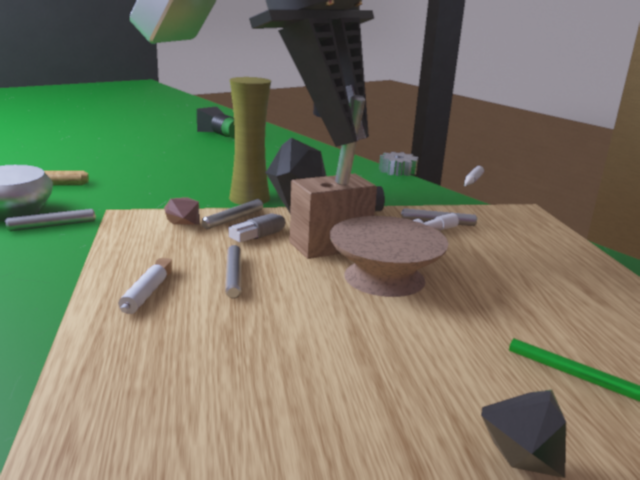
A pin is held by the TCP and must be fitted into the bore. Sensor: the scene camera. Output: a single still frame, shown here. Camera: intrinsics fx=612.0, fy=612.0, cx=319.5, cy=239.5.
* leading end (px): (341, 183)
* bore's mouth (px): (328, 185)
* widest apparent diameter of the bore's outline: 15 px
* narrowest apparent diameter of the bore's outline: 5 px
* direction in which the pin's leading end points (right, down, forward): [-0.16, 0.89, 0.43]
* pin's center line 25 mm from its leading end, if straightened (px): (344, 144)
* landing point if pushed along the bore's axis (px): (341, 186)
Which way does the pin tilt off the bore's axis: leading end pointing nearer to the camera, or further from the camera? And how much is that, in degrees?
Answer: 2.4° further
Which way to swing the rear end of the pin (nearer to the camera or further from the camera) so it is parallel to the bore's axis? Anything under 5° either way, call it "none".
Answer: none
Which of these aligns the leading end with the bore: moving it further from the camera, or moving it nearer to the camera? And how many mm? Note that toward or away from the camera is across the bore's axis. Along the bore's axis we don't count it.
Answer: 1.9 mm further
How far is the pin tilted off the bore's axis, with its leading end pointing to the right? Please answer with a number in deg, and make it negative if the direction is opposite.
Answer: -6.5
